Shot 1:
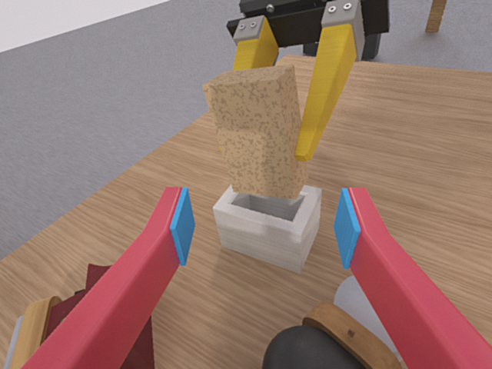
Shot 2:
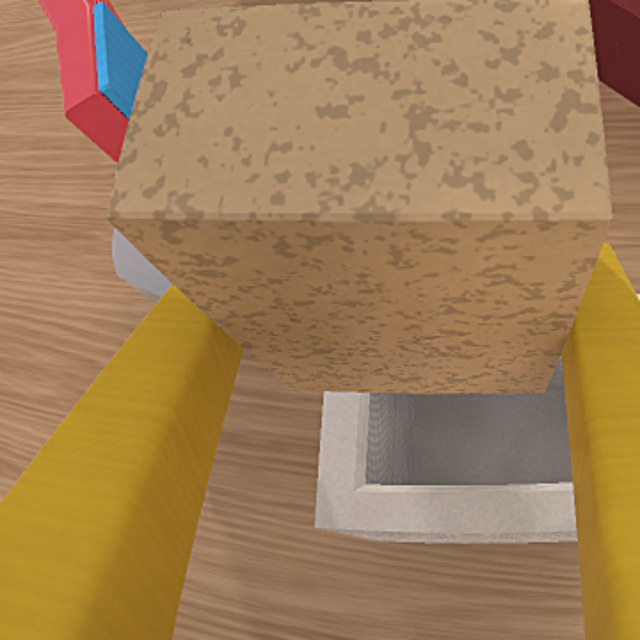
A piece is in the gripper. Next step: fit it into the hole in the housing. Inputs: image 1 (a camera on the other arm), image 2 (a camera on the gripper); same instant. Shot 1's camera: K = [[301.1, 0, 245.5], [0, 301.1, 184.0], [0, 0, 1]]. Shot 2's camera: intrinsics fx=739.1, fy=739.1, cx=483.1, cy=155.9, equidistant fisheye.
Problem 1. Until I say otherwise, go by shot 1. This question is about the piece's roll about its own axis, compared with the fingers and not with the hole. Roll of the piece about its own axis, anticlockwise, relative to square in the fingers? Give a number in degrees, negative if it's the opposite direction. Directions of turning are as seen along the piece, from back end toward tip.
0

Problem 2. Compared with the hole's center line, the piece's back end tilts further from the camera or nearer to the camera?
further

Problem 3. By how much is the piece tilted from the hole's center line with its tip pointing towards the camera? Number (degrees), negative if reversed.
7

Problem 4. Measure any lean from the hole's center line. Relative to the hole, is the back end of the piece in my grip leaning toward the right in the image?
No

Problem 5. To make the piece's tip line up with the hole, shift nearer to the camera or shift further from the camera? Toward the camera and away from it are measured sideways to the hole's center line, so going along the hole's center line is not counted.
further

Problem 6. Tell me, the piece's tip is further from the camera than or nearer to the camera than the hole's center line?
nearer

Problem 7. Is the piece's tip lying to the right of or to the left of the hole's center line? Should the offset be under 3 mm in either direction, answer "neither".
neither

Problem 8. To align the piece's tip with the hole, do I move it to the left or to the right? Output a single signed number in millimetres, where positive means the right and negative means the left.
-2.2

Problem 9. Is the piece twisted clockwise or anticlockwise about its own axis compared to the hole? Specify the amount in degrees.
0 degrees
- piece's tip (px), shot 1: [270, 185]
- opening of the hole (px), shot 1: [267, 198]
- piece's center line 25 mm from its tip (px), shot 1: [262, 146]
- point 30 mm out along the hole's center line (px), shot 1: [264, 160]
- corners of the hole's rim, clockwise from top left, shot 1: [247, 179], [305, 193], [292, 220], [230, 202]
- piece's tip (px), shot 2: [417, 328]
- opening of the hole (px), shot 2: [483, 414]
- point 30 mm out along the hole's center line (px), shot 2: [447, 367]
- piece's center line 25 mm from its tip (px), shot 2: [401, 271]
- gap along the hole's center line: 20.2 mm
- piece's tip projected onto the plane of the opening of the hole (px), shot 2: [445, 365]
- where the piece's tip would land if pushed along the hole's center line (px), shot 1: [272, 210]

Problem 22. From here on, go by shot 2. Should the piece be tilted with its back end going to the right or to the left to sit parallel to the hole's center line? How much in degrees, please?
9 degrees left

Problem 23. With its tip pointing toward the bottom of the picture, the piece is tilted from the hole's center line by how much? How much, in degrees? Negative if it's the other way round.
-3
